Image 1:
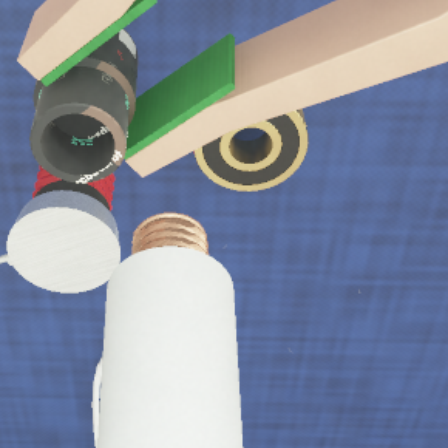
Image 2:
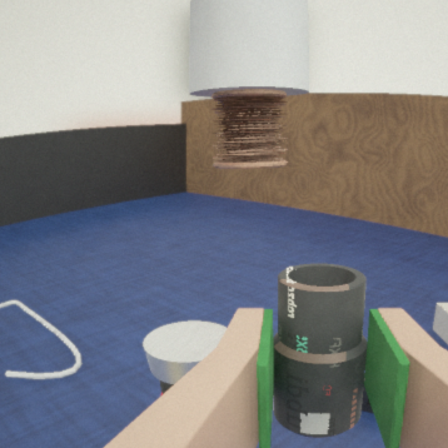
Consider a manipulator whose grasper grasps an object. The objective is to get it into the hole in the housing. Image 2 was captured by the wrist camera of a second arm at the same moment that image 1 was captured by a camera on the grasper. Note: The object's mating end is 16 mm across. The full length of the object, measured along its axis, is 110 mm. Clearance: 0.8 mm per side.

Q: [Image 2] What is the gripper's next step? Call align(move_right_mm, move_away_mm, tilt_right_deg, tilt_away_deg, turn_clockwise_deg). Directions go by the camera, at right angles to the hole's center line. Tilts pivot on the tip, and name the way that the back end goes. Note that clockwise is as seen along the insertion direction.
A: align(16.6, 14.3, 0, 0, 0)
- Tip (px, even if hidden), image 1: (170, 239)
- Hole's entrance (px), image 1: (77, 145)
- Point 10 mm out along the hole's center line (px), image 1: (74, 171)
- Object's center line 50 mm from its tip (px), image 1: (169, 444)
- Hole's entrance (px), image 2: (322, 275)
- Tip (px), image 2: (249, 166)
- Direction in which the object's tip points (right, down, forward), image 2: [0.00, 0.92, 0.39]
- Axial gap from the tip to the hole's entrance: 28.6 mm
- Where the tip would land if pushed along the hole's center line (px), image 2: (252, 294)
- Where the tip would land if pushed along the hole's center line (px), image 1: (170, 158)
